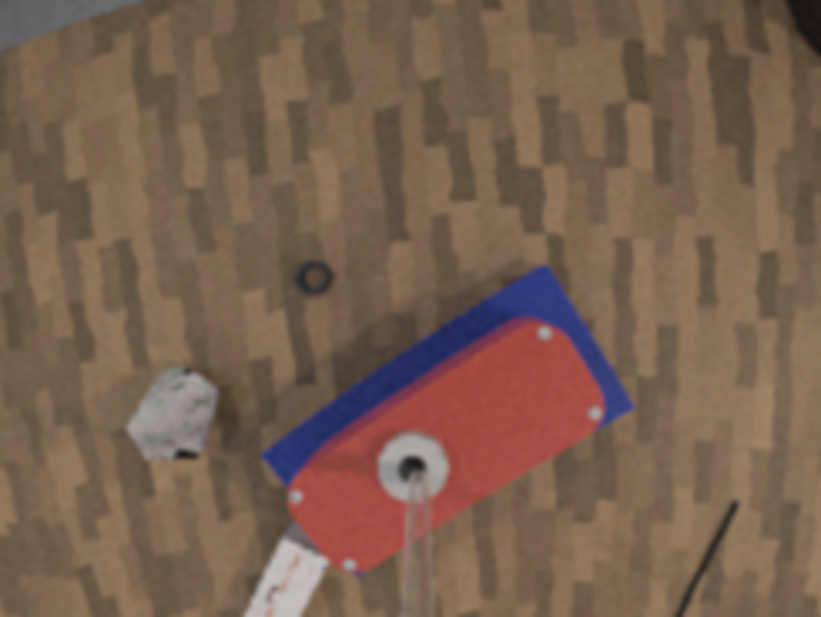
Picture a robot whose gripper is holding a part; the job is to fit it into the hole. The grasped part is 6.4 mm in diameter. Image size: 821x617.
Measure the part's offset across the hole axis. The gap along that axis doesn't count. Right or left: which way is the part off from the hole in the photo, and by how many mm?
Right, 2 mm
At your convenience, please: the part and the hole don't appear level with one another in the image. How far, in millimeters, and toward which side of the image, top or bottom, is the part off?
Toward the bottom, 2 mm
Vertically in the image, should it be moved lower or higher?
Higher
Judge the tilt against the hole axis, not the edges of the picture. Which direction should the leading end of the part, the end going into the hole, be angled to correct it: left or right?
right
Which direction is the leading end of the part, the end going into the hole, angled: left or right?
left
